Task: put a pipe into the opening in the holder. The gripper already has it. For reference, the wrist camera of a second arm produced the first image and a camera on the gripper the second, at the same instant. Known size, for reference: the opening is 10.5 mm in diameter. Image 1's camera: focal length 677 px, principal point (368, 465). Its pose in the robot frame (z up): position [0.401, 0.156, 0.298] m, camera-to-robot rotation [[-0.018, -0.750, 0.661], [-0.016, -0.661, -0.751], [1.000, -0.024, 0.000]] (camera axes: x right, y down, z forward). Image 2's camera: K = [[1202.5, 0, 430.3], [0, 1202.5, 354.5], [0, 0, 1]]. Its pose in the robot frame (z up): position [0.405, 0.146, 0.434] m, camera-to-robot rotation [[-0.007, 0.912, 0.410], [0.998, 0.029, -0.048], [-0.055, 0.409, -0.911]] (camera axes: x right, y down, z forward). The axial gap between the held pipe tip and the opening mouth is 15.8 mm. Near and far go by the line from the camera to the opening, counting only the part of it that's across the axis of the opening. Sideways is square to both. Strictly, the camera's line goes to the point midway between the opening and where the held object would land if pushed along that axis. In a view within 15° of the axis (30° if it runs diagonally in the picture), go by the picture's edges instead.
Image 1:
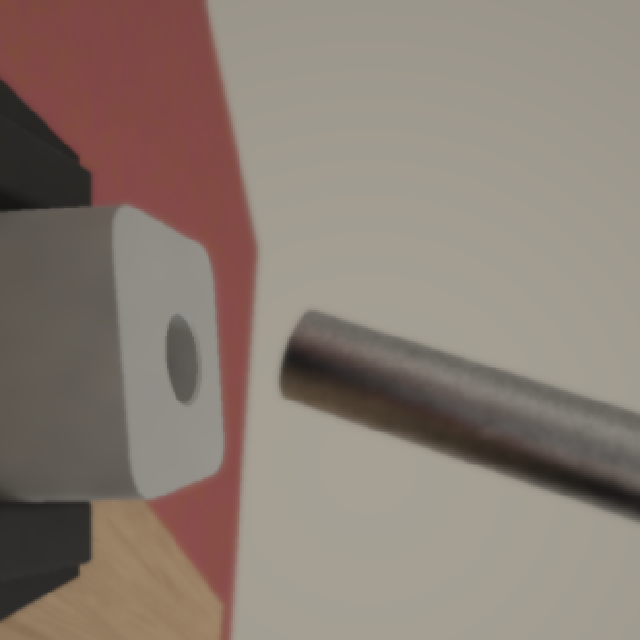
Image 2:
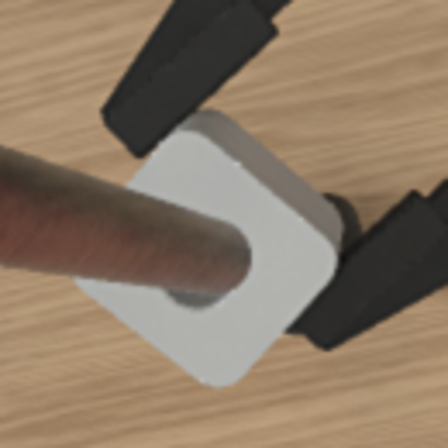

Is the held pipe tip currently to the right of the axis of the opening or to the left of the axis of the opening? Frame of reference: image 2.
right
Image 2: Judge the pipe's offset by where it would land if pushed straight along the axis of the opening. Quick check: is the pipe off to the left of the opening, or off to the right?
It's off to the right.
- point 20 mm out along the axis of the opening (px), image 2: (171, 317)
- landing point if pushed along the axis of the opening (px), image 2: (230, 227)
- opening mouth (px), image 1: (185, 358)
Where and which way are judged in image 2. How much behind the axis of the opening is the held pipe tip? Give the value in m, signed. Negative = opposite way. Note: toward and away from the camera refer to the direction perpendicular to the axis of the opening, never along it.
-0.0084
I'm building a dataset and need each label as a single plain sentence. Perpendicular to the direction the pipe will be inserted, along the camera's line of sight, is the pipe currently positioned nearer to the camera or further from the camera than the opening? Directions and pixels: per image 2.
It is positioned nearer to the camera.
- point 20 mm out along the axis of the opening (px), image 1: (351, 352)
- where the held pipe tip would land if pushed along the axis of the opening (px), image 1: (155, 361)
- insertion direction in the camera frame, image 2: [-0.03, -0.34, 0.94]
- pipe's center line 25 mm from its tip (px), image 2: (142, 240)
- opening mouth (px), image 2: (196, 273)
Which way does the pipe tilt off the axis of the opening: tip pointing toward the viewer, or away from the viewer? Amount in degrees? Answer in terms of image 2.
12.4 deg away
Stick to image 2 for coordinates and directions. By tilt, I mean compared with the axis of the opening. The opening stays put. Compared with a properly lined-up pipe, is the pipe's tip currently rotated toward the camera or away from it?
The tip is rotated 12.4° away from the camera.
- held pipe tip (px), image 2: (214, 257)
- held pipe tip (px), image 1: (301, 355)
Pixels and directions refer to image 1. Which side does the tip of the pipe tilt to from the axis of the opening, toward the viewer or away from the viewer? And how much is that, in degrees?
9.5 deg away
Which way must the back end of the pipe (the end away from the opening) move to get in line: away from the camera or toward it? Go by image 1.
Away from the camera
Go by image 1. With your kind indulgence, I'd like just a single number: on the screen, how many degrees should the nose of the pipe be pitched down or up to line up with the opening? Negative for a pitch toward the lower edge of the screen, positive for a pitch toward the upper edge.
-19.4°
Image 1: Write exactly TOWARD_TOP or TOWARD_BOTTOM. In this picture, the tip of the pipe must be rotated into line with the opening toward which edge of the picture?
TOWARD_BOTTOM
